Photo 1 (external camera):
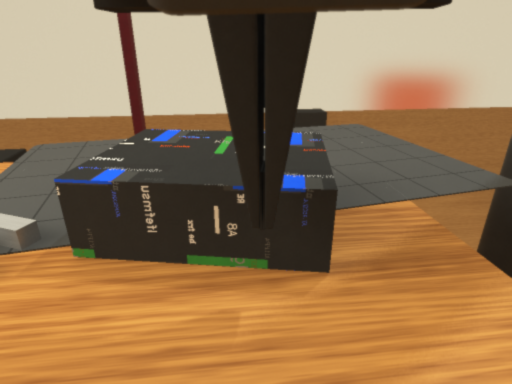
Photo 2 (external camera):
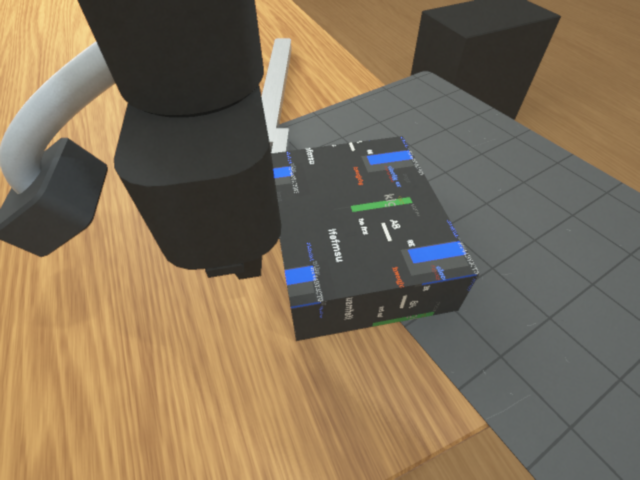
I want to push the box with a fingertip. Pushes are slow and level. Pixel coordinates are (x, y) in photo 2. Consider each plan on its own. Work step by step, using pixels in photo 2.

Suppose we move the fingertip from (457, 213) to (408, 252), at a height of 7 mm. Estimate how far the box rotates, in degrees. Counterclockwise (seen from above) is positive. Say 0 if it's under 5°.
Center of mass: (355, 226)
Looking along the push, its line passes 40 mm left of the center of mass.
Pushing on the left turns it clockwise.
Answer: -11

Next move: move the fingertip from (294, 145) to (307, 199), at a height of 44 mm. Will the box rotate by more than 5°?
Center of mass: (355, 226)
Looking along the push, its line passes 36 mm right of the center of mass.
Pushing on the right turns it counterclockwise.
Answer: Yes.

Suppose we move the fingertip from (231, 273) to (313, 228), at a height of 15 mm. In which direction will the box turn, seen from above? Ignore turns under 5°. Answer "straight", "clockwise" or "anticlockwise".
Center of mass: (355, 226)
Looking along the push, its line passes 27 mm left of the center of mass.
Pushing on the left turns it clockwise.
Answer: clockwise

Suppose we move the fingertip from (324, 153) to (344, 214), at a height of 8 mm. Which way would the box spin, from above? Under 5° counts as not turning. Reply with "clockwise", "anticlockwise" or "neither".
Center of mass: (355, 226)
Looking along the push, its line passes 1 mm right of the center of mass.
That leaves almost no lever to turn it.
Answer: neither

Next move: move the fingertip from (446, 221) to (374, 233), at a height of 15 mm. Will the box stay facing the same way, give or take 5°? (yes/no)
Center of mass: (355, 226)
Looking along the push, its line passes 1 mm left of the center of mass.
That leaves almost no lever to turn it.
Answer: yes
